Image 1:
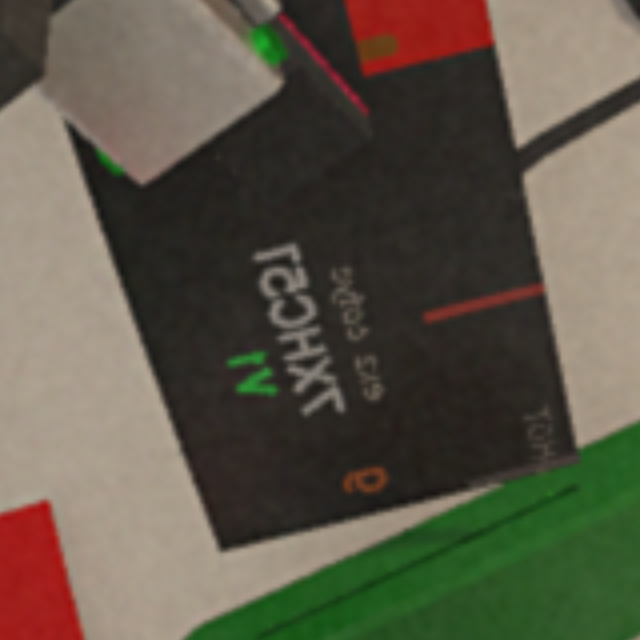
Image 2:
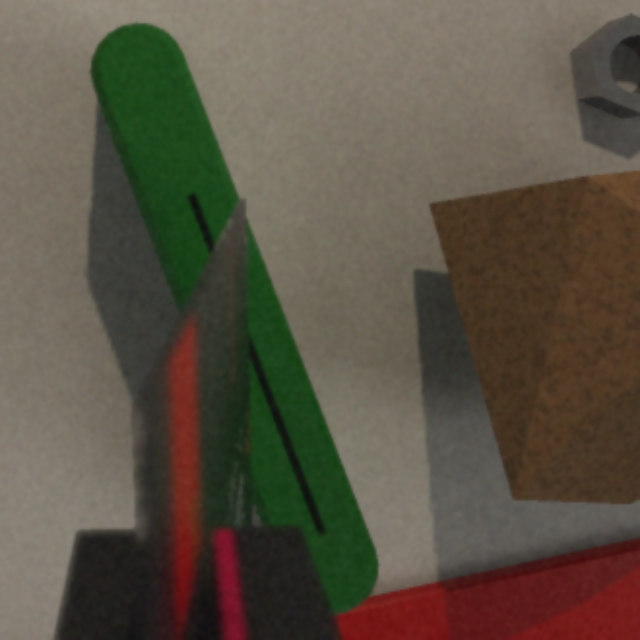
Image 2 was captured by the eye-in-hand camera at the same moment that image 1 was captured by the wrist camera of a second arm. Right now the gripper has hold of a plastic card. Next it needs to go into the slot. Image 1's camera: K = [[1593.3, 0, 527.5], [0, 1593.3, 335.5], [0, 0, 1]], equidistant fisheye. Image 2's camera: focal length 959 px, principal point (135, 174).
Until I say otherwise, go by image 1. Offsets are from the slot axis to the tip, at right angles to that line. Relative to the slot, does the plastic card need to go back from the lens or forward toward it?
Forward toward the lens, 2.6 mm.
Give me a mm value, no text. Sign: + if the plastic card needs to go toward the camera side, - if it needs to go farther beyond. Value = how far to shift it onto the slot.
2.6
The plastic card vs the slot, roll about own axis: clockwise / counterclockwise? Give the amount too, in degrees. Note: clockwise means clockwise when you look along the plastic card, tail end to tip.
clockwise, 19.9°
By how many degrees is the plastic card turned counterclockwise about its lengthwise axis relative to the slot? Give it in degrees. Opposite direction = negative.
-19.9
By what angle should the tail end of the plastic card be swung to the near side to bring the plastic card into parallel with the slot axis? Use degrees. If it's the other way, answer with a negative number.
+10.1
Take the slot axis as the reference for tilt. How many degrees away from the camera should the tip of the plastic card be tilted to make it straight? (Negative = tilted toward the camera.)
10.1°
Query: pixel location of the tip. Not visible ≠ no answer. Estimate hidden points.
(399, 508)
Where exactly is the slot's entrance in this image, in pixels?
(421, 559)
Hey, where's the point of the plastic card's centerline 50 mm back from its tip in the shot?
(313, 207)
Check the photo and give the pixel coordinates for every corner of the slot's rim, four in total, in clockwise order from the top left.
(261, 631), (568, 486), (572, 491), (264, 636)
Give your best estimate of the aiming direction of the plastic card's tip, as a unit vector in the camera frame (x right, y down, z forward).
[0.18, 0.82, 0.54]
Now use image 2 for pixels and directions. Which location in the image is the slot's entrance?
(256, 364)
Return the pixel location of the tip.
(246, 391)
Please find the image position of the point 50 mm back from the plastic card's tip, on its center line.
(216, 569)
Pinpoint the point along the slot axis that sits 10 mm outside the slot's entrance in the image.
(266, 377)
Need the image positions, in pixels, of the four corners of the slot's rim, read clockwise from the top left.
(189, 203), (197, 200), (323, 527), (316, 530)
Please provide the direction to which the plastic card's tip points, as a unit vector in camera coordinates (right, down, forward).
[0.17, -0.09, 0.98]
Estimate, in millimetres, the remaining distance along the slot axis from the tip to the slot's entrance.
9.1 mm
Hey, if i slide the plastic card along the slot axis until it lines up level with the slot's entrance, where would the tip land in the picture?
(239, 378)
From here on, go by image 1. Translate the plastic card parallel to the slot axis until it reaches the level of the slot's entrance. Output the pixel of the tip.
(405, 548)
